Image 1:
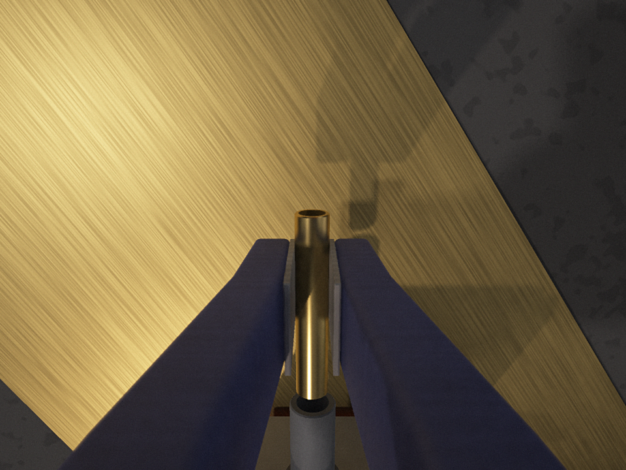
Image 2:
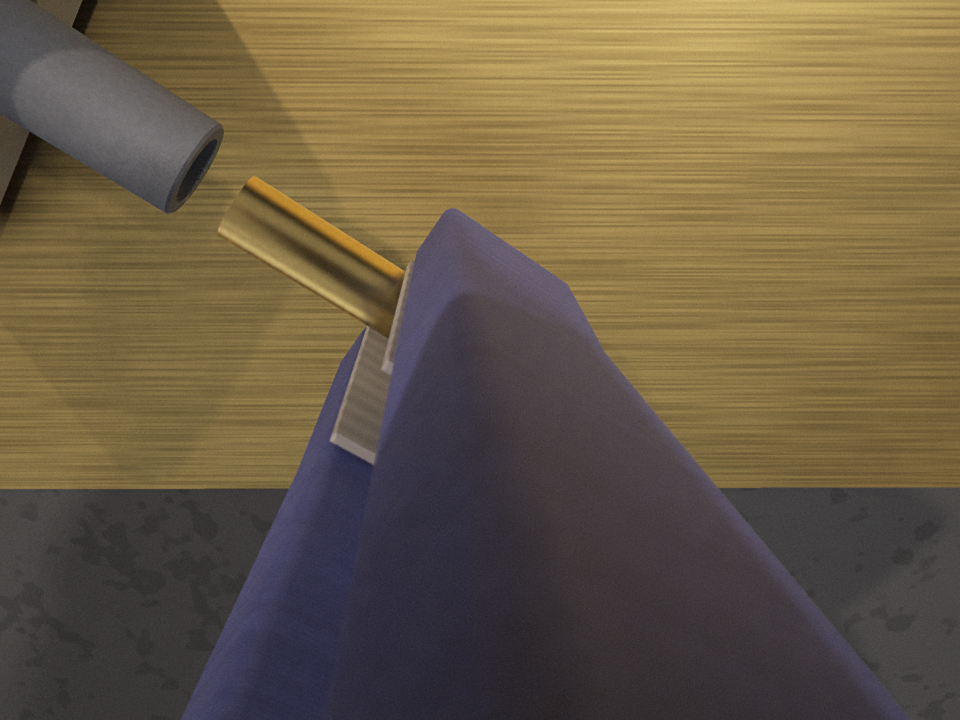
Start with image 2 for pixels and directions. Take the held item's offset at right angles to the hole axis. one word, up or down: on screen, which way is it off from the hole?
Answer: down
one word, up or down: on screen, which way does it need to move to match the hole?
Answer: up
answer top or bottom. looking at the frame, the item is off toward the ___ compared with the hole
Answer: bottom
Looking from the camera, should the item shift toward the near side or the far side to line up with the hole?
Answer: Far side
